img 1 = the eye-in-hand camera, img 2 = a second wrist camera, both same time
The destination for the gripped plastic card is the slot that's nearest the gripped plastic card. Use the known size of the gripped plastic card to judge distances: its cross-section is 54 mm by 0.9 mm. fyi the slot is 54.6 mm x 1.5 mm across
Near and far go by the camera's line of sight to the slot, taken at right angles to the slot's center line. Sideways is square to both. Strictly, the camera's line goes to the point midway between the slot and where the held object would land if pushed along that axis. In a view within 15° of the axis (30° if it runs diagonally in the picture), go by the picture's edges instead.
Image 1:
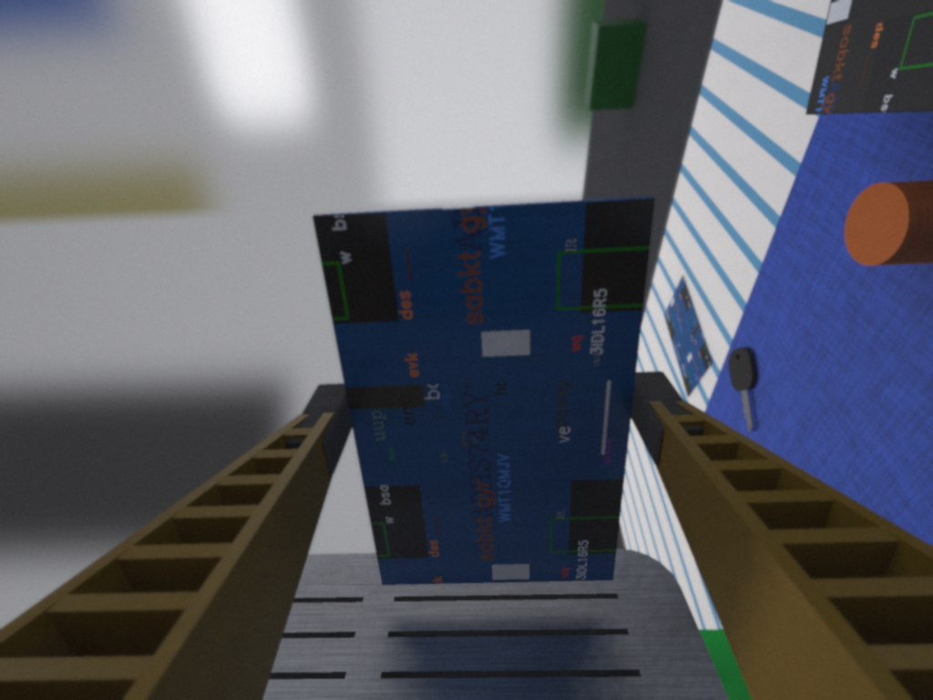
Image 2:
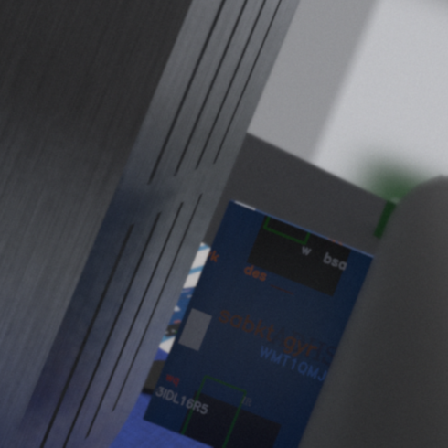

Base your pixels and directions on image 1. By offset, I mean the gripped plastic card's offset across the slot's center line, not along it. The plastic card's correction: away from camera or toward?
Away from the camera.
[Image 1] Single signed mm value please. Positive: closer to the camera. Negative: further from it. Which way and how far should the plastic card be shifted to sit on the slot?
-1.4
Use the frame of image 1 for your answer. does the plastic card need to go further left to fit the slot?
no
